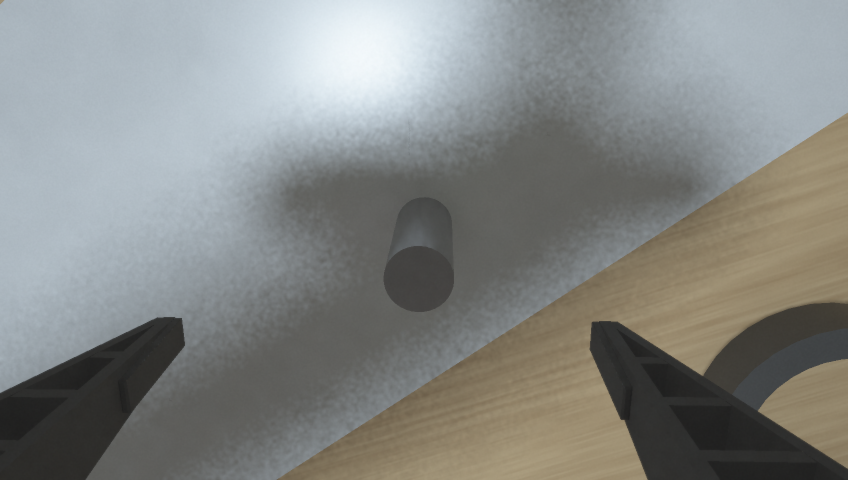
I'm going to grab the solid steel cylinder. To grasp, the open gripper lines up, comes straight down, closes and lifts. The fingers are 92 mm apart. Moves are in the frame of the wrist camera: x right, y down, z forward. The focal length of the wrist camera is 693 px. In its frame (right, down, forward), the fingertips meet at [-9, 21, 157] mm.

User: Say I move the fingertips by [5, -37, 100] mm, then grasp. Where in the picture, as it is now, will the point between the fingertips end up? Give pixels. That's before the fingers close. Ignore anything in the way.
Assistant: [413, 195]

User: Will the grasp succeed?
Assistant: No.

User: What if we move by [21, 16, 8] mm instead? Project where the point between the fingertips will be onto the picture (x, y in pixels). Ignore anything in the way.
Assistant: [475, 398]

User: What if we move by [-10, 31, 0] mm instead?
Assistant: [342, 471]

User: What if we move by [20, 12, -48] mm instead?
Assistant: [497, 451]
